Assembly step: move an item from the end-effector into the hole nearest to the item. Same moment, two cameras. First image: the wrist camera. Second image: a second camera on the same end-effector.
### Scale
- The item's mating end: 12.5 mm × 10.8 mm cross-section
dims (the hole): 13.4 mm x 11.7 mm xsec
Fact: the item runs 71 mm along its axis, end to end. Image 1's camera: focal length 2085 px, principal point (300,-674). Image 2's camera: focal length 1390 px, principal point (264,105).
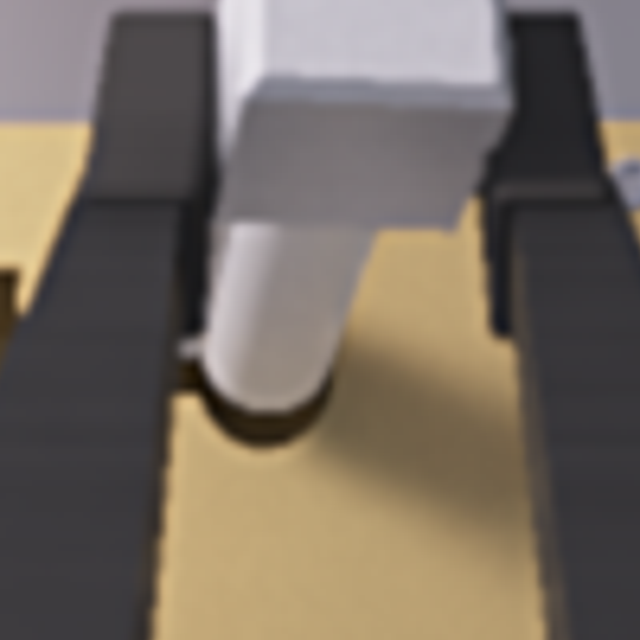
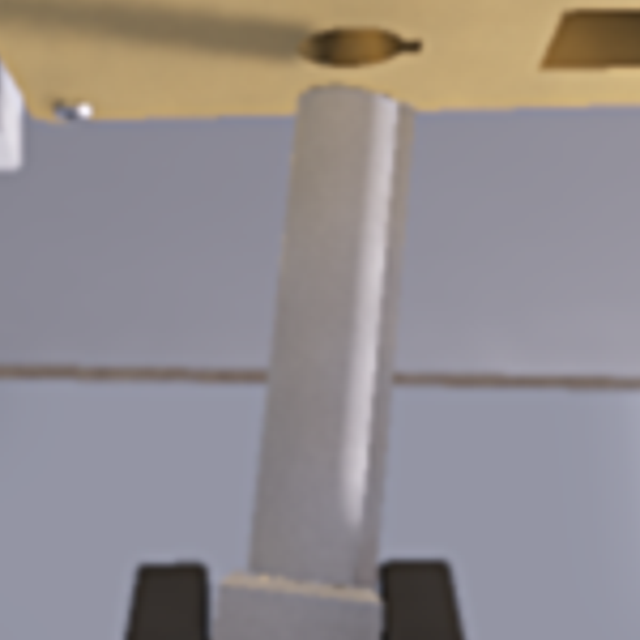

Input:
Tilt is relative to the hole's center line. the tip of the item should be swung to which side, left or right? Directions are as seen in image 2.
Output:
left
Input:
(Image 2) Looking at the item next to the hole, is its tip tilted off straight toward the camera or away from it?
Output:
Its tip is tilted off toward the camera.
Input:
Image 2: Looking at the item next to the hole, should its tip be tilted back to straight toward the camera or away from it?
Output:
Its tip should be tilted back away from the camera.
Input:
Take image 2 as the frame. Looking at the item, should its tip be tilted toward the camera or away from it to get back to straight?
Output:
away
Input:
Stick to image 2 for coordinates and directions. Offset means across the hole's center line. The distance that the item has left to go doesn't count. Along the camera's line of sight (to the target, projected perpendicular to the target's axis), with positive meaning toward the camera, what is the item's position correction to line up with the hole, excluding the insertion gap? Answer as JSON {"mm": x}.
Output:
{"mm": 1.2}
